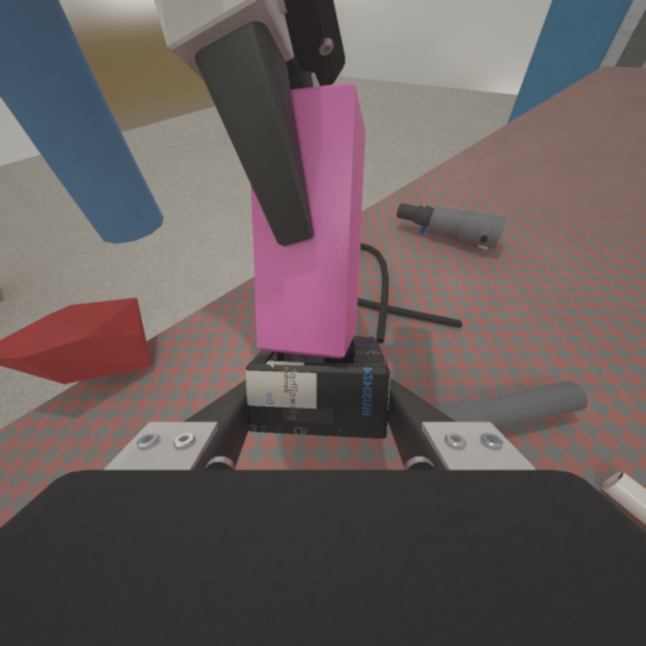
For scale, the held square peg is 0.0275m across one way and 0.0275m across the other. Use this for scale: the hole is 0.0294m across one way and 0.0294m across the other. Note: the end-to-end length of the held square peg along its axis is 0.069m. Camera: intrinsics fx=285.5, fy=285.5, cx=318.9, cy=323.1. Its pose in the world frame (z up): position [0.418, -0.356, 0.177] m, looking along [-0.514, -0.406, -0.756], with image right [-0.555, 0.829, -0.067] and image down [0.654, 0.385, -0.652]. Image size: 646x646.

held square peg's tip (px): (311, 341)
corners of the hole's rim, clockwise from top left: (283, 337), (353, 339), (356, 364), (264, 361)
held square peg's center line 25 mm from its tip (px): (312, 269)
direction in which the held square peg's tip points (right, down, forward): [-0.02, 0.97, 0.25]
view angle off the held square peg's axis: 71.9°
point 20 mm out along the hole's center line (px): (314, 294)
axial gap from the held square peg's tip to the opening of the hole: 3.9 mm
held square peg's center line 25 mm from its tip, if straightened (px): (311, 268)
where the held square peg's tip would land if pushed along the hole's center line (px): (311, 352)

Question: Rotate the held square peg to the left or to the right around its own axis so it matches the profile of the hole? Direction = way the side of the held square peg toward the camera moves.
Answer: right

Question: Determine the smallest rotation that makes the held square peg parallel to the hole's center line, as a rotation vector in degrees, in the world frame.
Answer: [2, -2, 1]

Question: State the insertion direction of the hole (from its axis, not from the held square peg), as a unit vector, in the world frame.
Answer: [0.54, 0.29, -0.79]

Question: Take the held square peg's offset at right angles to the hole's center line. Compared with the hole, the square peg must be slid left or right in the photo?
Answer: Right

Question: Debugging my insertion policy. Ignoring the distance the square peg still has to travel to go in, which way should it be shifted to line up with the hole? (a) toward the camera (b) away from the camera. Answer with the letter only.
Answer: b

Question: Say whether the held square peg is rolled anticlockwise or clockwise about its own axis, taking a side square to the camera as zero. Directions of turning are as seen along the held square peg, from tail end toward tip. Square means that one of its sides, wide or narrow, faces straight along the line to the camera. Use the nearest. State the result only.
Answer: clockwise
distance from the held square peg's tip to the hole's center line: 4.6 mm
